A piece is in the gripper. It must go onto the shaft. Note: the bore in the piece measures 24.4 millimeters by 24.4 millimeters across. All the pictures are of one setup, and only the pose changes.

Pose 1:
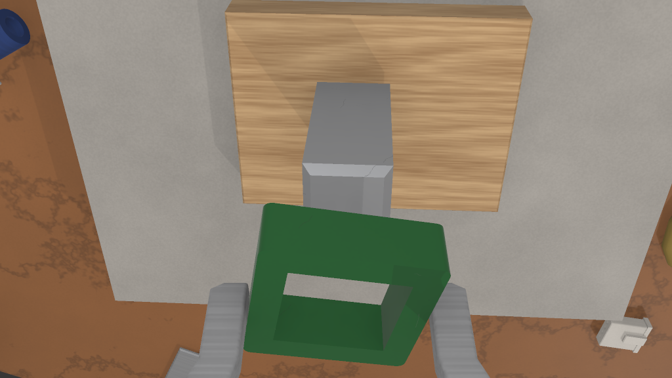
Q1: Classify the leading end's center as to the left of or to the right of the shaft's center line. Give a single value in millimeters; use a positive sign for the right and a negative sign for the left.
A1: -0.7

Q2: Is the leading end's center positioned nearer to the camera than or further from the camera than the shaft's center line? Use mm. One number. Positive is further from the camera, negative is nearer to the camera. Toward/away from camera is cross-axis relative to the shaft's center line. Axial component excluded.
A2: +4.9

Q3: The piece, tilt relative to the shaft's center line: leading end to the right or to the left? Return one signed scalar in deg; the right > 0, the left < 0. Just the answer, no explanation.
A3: -3
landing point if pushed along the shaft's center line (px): (342, 223)

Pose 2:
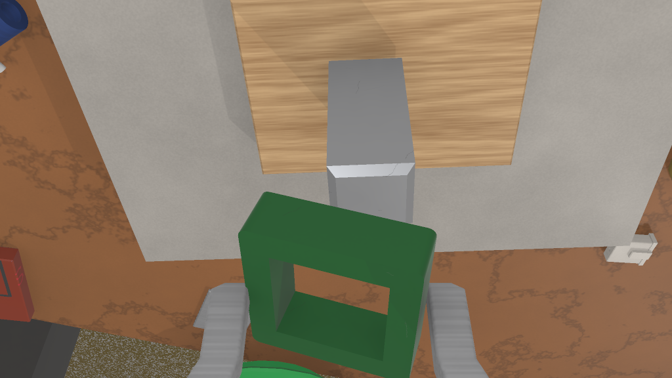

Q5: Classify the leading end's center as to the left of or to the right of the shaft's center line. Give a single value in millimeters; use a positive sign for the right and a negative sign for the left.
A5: -6.5

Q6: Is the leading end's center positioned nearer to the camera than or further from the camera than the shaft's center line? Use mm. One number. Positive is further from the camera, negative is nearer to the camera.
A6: -1.6

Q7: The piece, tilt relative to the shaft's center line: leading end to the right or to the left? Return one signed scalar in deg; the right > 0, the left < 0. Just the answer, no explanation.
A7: +18
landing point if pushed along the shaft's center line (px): (345, 197)

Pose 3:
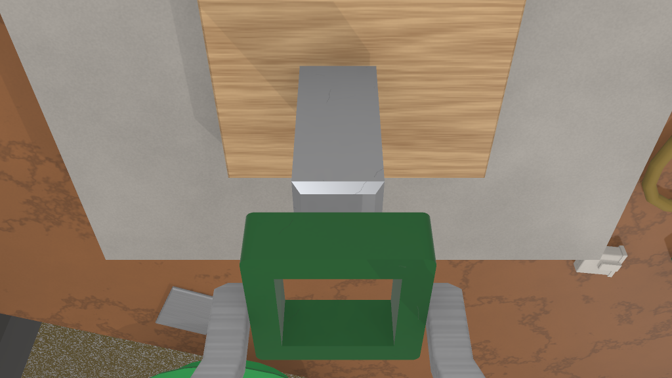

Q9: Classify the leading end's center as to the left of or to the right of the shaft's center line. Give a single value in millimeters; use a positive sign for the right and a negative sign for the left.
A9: 0.0

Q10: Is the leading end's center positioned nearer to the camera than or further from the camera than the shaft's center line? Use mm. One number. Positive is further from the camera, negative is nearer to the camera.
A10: 0.0

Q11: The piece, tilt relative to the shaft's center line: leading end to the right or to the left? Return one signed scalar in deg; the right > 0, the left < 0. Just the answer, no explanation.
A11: 0
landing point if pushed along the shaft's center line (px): (337, 219)

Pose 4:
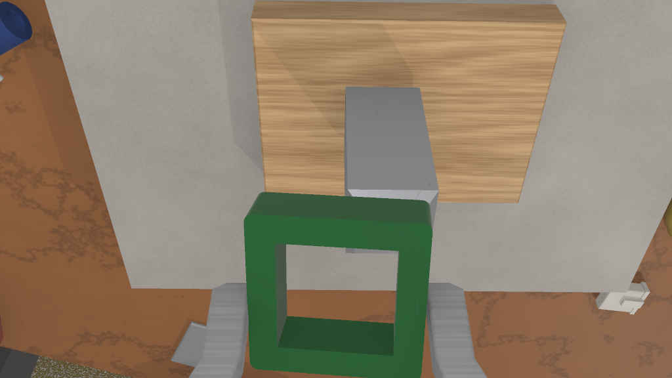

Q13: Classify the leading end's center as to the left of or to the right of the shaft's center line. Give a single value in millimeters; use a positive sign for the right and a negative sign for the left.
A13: -11.7

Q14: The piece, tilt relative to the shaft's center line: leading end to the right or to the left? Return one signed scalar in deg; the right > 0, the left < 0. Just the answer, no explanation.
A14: +5
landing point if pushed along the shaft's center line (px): (340, 229)

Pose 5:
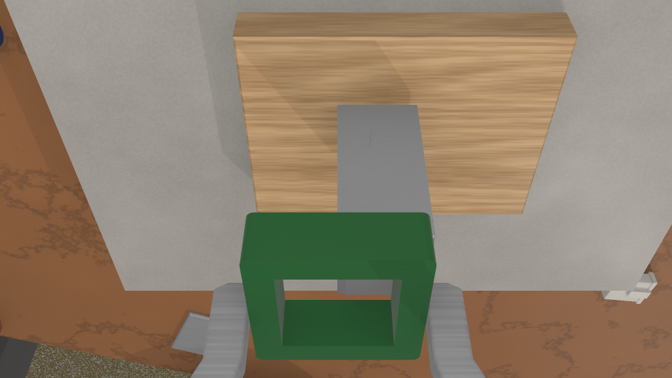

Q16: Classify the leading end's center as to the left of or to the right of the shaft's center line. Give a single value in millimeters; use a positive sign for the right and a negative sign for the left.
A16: -10.1

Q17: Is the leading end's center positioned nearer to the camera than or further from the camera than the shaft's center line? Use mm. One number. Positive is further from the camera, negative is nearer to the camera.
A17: -3.5

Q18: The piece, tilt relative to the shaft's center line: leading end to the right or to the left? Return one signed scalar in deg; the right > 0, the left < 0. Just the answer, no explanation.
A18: 0
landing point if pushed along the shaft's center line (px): (337, 264)

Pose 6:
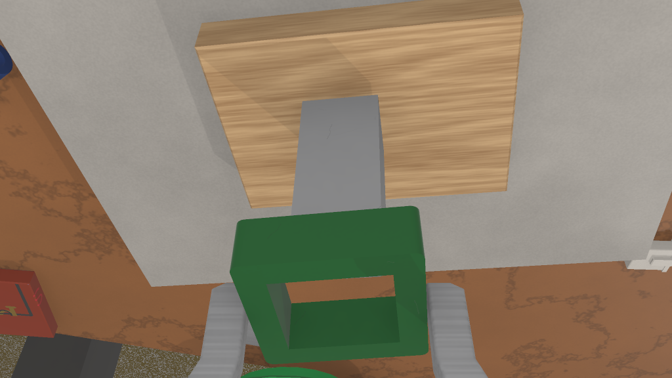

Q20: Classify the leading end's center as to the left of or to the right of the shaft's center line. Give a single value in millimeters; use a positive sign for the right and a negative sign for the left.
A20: -0.8

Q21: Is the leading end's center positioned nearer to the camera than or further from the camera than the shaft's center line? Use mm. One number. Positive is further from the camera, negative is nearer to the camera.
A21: -7.6

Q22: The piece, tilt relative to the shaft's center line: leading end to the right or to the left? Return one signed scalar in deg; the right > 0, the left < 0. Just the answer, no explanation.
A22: -1
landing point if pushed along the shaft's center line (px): (338, 237)
